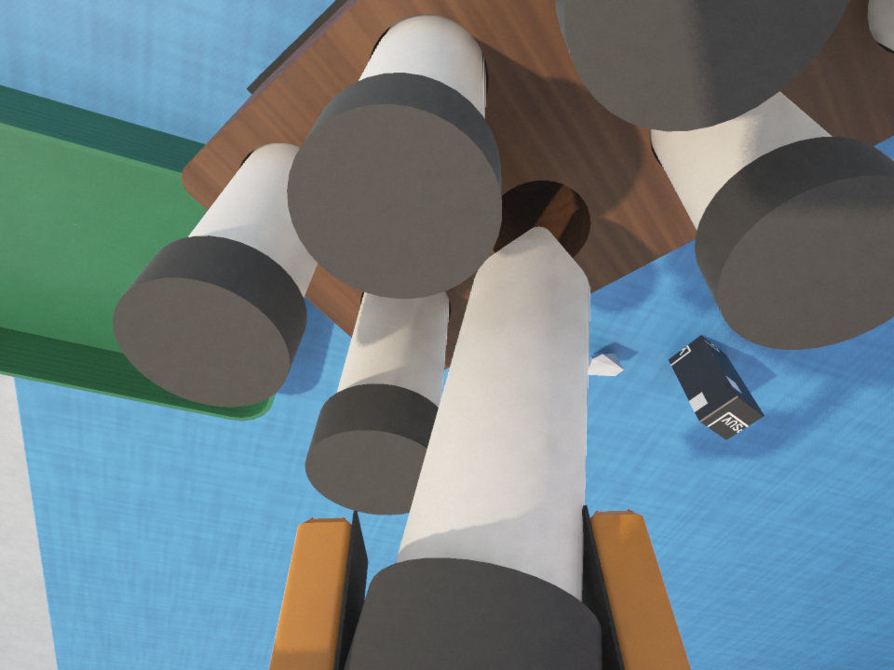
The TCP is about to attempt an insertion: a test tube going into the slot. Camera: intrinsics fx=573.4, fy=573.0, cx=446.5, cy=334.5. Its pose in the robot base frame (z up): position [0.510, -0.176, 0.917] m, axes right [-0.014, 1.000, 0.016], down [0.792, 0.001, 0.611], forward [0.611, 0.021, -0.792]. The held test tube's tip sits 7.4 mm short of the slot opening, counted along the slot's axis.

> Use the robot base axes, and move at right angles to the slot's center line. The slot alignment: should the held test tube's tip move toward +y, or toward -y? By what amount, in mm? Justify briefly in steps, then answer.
Move to the right ≈ 0.1 mm, along [-0.22, 0.97, 0.08]
Move away from the viewer ≈ 1.3 mm, along [0.97, 0.22, -0.04]
y: 0.1 × 0.97 + 1.3 × 0.22 = 0.4 mm
So: +y, 0.4 mm

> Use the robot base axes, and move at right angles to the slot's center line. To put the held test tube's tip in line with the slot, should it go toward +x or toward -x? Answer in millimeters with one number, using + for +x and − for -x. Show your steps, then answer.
Move to the right ≈ 0.1 mm, along [-0.22, 0.97, 0.08]
Move away from the viewer ≈ 1.3 mm, along [0.97, 0.22, -0.04]
x: 0.1 × -0.22 + 1.3 × 0.97 = 1.2 mm
So: 1.2

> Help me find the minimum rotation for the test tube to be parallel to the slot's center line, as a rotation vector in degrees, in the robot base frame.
[-8, -2, 0]

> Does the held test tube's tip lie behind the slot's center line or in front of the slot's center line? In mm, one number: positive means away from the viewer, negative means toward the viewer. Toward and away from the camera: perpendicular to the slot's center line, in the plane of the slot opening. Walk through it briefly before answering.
Tip at (539, 237), slot at (538, 228)
Gap along the axis ≈ 7.4 mm
Pushed straight in, it lands at (537, 224)
Its miss has a component of 3.9 px toward the viewer
Scale that way ≈ 3.0 px/mm
Offset = 3.9 / 3.0 = 1.3 mm
So: -1.3

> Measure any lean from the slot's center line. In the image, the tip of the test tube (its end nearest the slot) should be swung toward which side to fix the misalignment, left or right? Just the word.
left

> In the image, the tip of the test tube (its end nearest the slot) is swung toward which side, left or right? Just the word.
right

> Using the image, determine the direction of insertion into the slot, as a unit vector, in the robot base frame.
[-0.06, 0.07, -1.00]

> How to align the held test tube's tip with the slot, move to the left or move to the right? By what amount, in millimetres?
right, 0.1 mm
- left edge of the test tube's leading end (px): (526, 238)
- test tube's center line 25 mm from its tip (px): (530, 291)
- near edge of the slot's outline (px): (532, 181)
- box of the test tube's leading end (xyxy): [526, 226, 552, 248]
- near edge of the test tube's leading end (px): (537, 226)
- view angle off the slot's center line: 31°
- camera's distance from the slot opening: 17.2 cm
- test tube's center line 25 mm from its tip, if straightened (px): (545, 290)
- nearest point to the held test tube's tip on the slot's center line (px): (539, 241)
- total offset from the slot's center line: 1.3 mm
